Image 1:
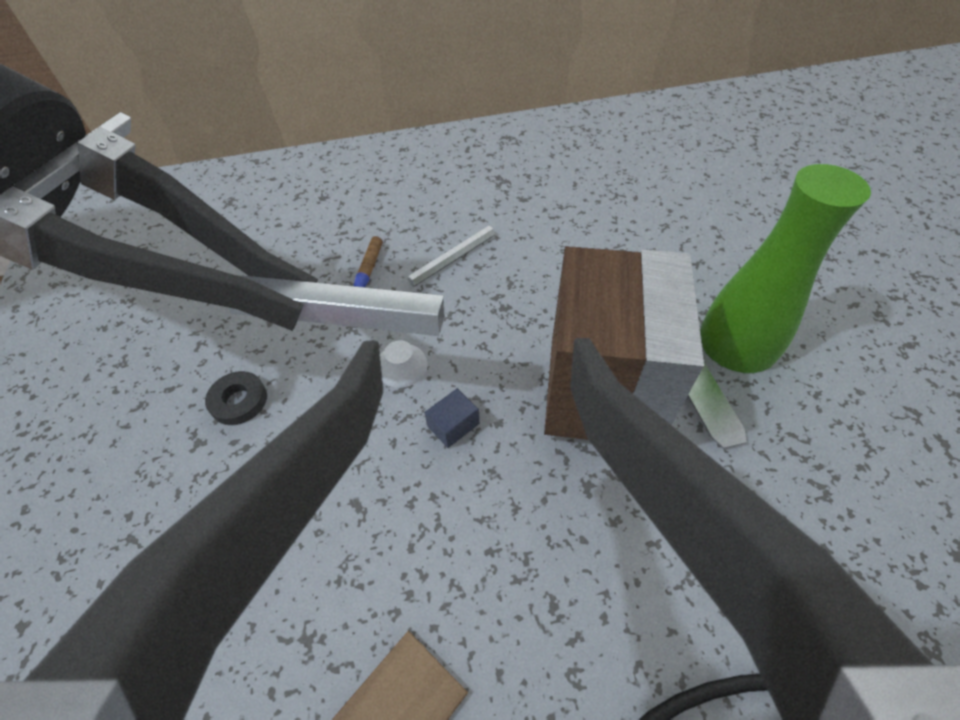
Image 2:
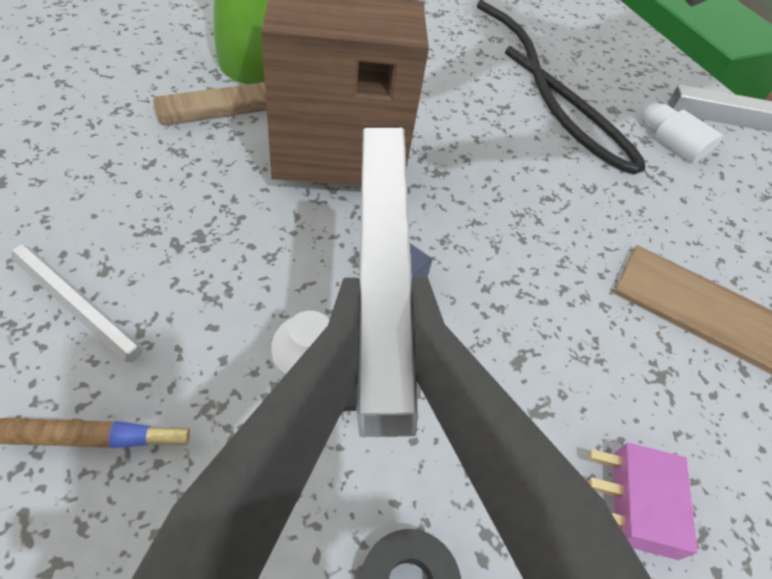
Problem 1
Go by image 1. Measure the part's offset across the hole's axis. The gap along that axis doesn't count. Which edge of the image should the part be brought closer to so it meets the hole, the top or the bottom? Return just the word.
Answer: bottom

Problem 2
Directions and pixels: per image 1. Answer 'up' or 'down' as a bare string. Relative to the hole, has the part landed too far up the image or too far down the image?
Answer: up

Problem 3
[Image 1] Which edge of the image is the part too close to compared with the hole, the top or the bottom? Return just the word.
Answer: top

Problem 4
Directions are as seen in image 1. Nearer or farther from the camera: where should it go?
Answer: farther

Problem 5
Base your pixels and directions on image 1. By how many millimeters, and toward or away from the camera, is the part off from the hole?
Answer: 9.4 mm toward the camera.
